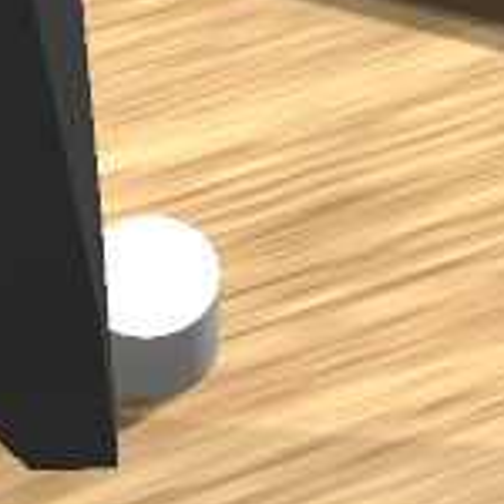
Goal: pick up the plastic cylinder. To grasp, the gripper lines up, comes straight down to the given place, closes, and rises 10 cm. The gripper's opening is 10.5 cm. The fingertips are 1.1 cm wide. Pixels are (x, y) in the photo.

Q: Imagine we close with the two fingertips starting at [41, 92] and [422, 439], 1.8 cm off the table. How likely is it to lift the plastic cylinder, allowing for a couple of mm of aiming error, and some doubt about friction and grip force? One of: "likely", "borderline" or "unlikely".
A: unlikely
